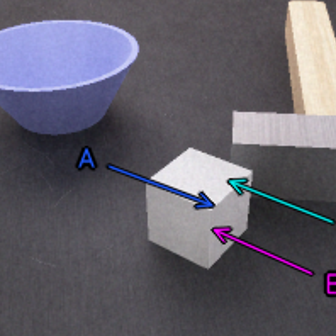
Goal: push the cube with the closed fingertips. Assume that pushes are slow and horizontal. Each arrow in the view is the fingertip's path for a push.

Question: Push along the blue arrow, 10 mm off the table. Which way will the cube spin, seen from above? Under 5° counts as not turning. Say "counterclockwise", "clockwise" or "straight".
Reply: clockwise
